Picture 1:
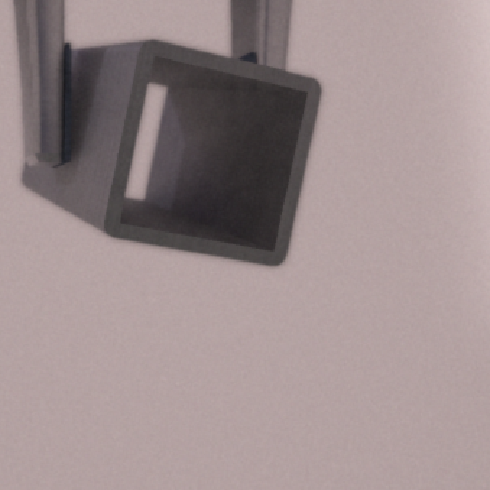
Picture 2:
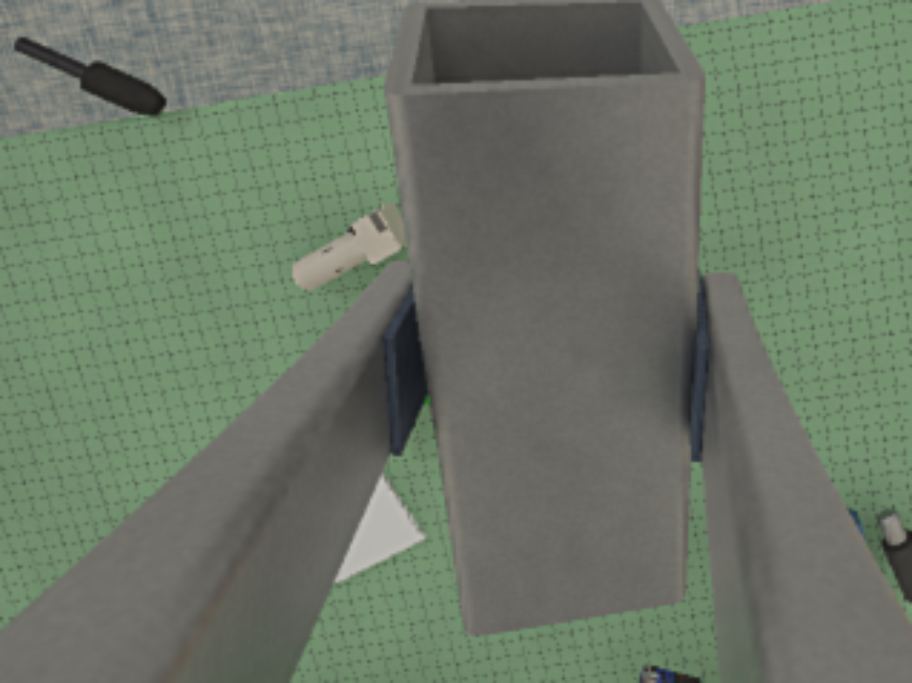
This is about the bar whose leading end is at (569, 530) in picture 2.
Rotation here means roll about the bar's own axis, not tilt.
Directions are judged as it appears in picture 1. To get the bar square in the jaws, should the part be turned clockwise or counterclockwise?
counterclockwise

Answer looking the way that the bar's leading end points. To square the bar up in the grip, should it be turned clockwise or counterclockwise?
clockwise
